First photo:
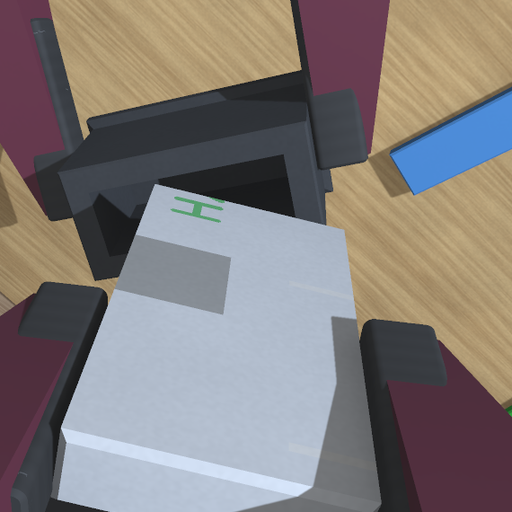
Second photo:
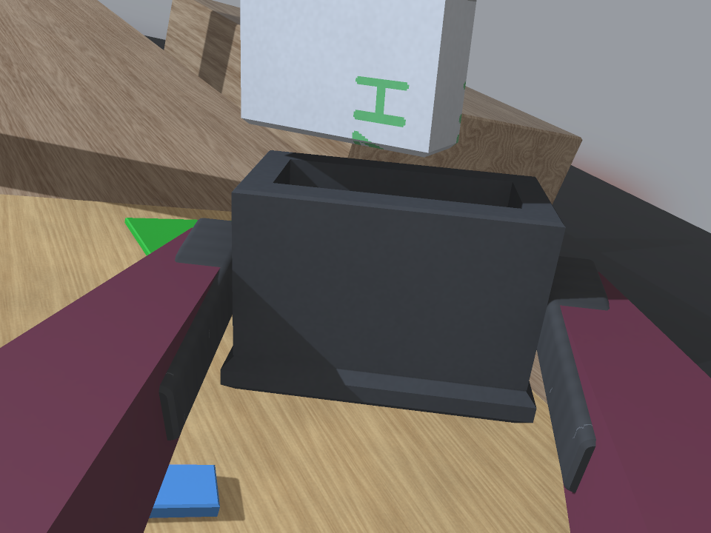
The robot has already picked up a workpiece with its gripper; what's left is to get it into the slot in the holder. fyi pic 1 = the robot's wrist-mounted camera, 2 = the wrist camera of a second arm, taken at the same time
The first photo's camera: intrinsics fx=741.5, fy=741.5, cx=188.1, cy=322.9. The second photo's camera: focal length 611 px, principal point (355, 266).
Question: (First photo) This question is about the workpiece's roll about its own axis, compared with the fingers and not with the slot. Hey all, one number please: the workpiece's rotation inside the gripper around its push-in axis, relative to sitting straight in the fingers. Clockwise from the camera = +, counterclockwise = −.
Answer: 8°
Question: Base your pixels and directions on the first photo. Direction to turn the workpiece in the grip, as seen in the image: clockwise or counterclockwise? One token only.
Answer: counterclockwise
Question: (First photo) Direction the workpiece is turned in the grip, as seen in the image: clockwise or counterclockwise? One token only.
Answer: clockwise
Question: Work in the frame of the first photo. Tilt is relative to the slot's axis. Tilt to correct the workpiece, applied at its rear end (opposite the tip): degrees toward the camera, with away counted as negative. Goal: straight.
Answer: 2°
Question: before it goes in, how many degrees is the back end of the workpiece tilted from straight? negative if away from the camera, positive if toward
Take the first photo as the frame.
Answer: -2°
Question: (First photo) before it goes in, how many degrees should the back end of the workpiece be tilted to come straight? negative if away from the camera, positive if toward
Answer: +2°
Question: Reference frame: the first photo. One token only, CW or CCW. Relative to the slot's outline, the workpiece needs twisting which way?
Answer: CCW
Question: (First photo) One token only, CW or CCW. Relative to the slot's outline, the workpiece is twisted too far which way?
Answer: CW
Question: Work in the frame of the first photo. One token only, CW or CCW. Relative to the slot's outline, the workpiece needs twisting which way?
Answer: CCW
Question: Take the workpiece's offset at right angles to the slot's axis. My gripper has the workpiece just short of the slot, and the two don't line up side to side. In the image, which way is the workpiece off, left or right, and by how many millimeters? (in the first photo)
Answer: Right, 9.2 mm
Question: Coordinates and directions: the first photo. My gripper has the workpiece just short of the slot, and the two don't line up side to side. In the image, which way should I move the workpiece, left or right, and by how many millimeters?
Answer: Left, 9.2 mm
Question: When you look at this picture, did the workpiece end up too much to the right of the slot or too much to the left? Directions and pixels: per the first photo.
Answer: right
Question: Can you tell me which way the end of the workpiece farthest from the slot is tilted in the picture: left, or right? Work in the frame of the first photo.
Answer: Right
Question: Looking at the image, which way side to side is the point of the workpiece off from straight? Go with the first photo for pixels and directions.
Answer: Left
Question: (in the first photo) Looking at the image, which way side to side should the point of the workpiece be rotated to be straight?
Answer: Right
